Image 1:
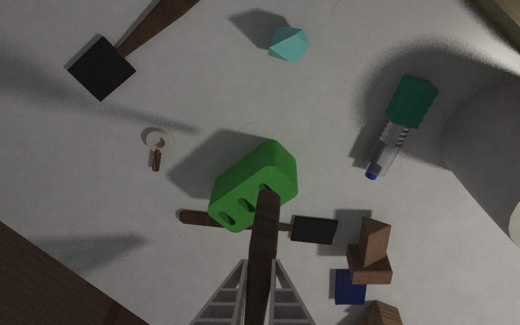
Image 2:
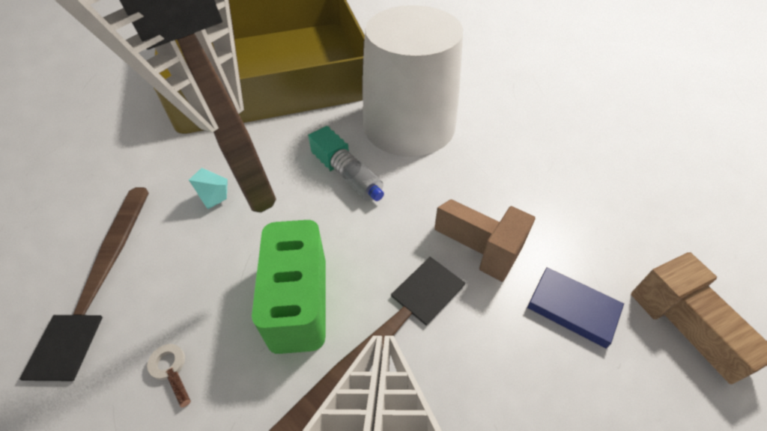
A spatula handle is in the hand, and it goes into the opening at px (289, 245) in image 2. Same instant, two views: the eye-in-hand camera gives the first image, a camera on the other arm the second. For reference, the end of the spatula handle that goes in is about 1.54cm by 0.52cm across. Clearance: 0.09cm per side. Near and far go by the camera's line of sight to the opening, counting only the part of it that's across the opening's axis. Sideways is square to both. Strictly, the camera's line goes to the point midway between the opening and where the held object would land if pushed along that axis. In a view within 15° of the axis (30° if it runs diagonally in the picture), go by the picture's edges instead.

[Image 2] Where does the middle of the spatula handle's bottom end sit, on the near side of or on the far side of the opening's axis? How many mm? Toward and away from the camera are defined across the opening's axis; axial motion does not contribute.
far side, 15 mm

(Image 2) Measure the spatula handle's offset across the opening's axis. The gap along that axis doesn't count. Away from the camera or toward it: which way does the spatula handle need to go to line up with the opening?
toward

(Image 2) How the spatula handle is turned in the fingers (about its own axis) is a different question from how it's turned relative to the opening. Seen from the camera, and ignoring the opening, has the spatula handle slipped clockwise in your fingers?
Yes

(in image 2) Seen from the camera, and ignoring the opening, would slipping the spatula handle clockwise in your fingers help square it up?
No

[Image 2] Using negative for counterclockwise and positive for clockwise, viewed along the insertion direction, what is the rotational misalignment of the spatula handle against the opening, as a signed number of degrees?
-29°

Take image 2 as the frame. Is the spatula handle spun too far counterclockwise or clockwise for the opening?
Counterclockwise

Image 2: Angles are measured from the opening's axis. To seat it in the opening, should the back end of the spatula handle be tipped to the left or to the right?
right
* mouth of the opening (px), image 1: (267, 191)
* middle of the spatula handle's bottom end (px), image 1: (270, 192)
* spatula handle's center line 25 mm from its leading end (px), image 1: (267, 216)
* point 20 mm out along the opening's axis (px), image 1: (266, 209)
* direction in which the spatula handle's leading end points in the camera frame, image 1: [0.10, -0.52, 0.85]
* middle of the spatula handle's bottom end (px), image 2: (265, 208)
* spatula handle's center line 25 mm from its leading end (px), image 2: (252, 178)
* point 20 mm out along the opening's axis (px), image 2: (283, 225)
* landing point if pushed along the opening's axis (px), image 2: (273, 230)
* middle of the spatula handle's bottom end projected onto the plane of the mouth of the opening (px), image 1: (270, 173)

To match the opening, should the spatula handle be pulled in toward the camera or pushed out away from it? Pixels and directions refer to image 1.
Pushed out

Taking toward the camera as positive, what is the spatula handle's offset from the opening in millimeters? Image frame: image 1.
16 mm
